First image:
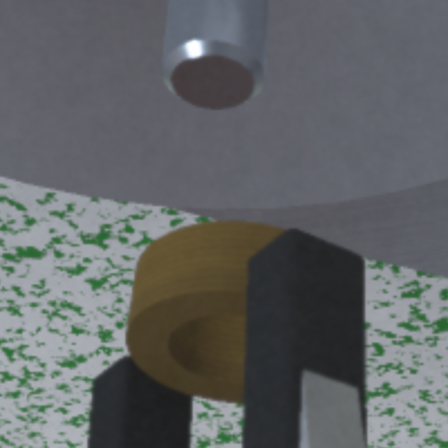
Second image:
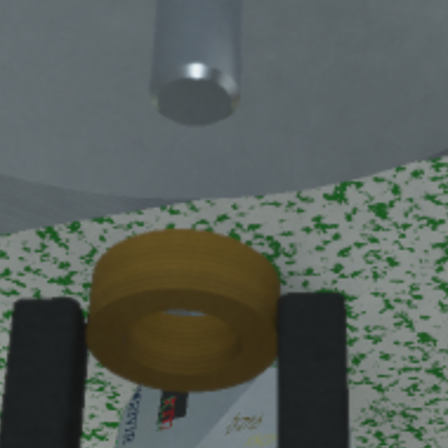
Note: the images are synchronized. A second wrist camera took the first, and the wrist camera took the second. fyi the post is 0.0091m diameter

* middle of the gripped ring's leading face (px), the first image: (243, 281)
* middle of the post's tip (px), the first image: (212, 82)
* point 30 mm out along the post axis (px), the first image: (187, 384)
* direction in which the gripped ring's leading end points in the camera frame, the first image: [0.07, -0.85, 0.51]
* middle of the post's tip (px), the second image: (194, 102)
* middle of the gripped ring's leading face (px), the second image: (186, 283)
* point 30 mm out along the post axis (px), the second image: (180, 364)
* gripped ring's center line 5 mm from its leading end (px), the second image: (183, 327)
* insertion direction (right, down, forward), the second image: [0.02, -0.86, 0.52]
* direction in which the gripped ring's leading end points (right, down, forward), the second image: [0.03, -0.84, 0.55]
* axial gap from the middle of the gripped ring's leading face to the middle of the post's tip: 18.4 mm
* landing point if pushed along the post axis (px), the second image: (194, 133)
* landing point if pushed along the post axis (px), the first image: (254, 107)

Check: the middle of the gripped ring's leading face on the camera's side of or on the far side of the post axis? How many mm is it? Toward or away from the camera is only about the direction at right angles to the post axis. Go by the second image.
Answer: 4.8 mm to the far side

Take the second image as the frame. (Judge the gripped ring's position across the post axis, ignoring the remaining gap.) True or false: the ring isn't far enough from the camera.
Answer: False

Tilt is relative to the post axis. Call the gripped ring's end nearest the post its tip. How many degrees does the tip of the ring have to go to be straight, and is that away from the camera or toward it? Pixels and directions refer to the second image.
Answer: 2°, toward the camera

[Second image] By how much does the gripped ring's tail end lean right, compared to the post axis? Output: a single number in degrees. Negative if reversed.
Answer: -1
